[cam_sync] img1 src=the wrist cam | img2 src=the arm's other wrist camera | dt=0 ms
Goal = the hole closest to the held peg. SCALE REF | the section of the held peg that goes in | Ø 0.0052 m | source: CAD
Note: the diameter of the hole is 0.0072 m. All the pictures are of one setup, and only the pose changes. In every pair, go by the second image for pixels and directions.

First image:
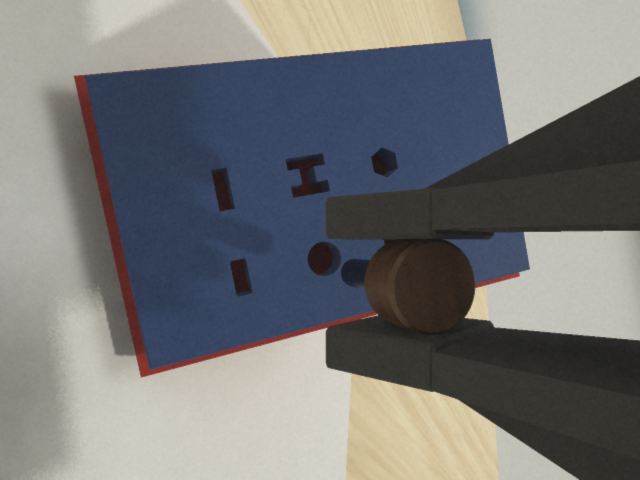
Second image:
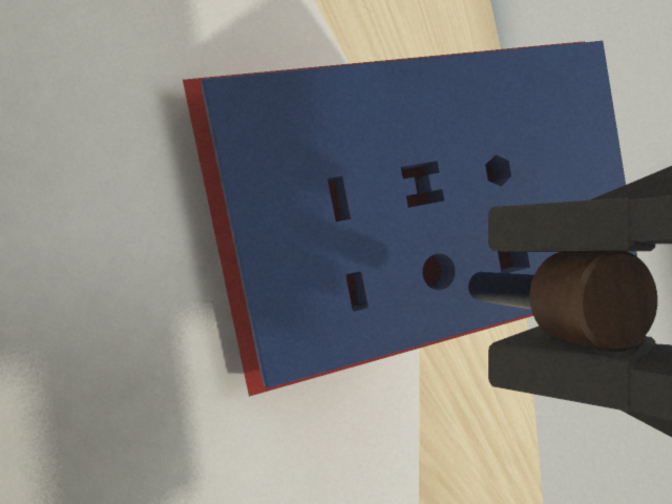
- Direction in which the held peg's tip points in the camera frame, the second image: [-0.28, 0.00, 0.96]

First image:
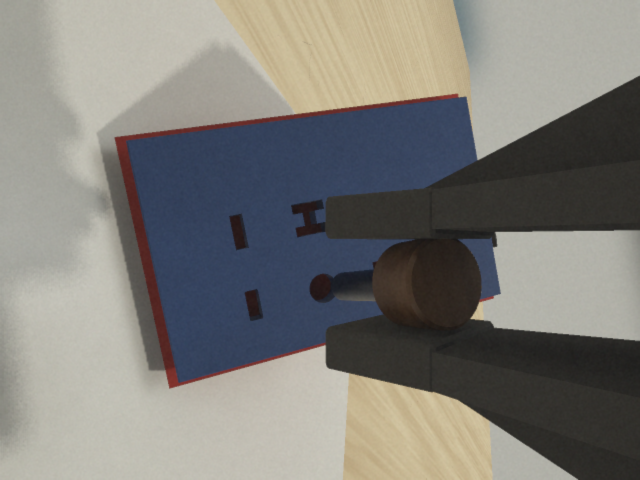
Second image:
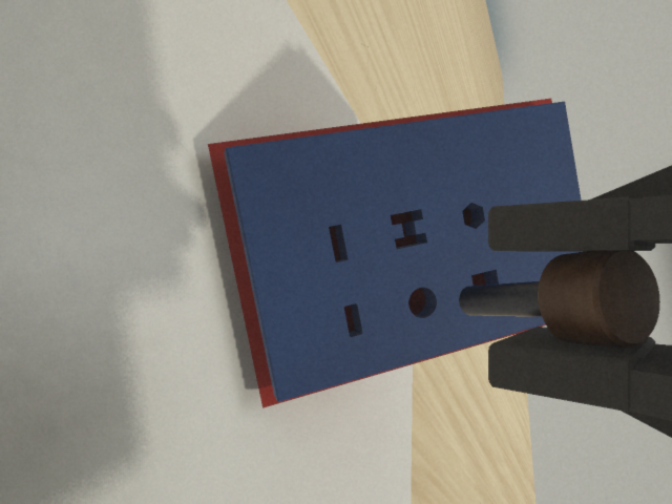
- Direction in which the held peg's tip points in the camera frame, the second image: [-0.41, 0.10, 0.91]

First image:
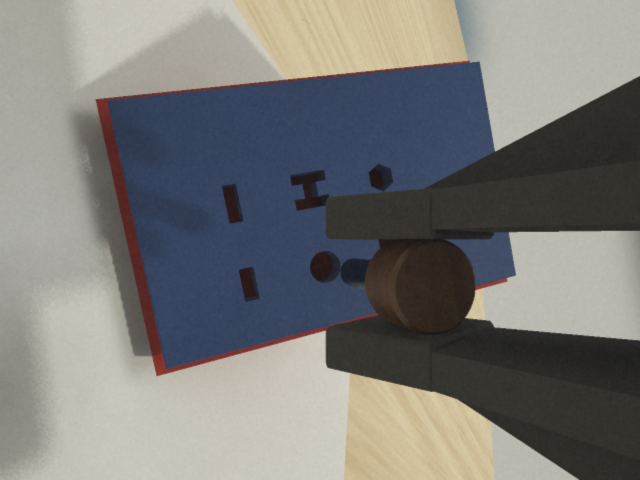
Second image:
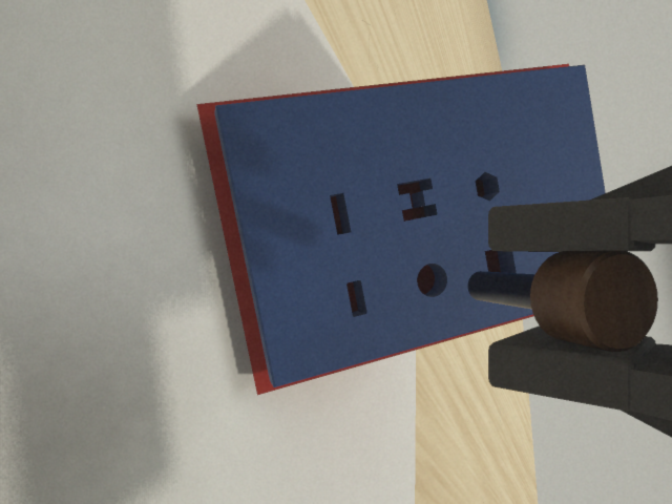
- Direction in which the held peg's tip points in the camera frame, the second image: [-0.28, 0.00, 0.96]
